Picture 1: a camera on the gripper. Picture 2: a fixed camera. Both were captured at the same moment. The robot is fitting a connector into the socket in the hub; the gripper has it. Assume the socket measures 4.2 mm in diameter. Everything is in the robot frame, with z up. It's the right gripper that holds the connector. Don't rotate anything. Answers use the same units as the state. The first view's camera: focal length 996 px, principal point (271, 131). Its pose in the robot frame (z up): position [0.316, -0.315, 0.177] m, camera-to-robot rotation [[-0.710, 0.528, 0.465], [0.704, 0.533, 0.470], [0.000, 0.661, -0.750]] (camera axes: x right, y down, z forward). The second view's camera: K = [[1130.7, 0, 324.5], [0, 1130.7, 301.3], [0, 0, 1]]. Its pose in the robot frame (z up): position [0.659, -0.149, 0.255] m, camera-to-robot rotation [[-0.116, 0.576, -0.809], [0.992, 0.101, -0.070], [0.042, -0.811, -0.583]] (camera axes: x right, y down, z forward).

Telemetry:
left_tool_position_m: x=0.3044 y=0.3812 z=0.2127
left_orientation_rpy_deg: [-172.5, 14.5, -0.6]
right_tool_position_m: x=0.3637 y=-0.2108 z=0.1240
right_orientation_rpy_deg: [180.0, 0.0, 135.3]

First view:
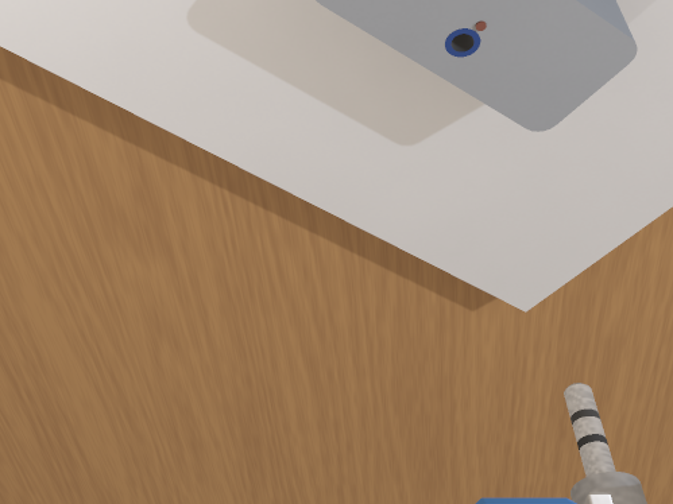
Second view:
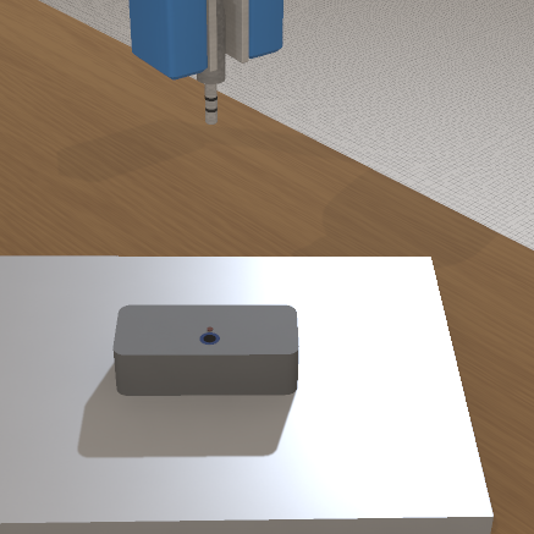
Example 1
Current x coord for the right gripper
0.3637 m
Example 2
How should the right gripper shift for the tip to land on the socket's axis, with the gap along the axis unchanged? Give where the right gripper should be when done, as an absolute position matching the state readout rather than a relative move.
x=0.3673 y=-0.2120 z=0.1240
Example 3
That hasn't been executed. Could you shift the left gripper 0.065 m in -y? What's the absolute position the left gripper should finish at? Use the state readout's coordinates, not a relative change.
x=0.3044 y=0.3162 z=0.2127
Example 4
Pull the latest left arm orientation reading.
[-172.5, 14.5, -0.6]
